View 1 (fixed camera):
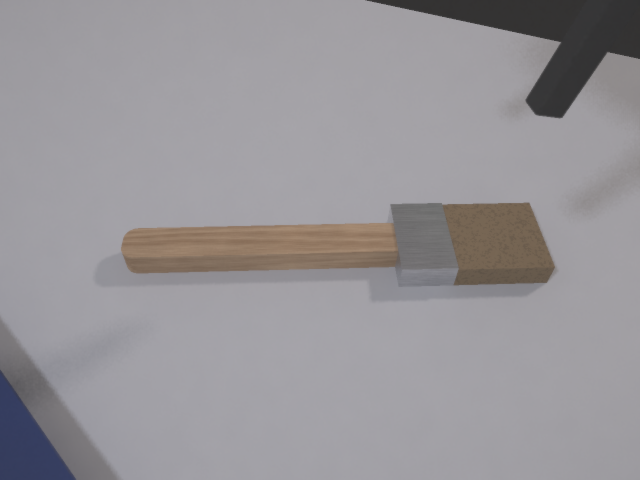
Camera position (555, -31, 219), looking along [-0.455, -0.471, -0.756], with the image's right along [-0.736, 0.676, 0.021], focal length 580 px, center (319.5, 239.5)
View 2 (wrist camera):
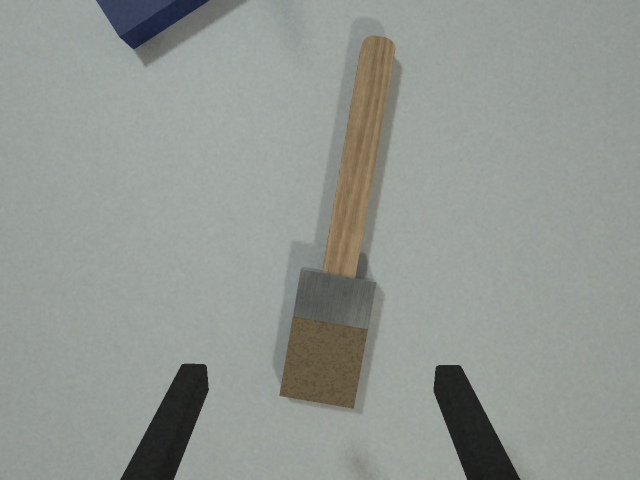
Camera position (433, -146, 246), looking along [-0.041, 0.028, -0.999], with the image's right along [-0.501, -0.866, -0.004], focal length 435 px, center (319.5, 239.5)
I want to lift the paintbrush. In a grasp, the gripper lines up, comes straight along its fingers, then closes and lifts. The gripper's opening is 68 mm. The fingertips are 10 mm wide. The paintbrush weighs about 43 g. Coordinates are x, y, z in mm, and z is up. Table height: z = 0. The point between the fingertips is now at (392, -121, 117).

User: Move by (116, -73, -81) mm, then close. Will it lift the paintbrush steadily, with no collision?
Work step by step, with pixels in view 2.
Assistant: Open fingertips: (259, 30) and (403, 30)
Their height above the table: 36 mm
Way in: clear.
Between the pads: nothing. They close 24 mm short of it.
Answer: No

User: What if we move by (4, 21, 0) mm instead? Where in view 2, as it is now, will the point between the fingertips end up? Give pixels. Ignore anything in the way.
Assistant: (253, 399)

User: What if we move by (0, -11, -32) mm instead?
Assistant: (347, 332)
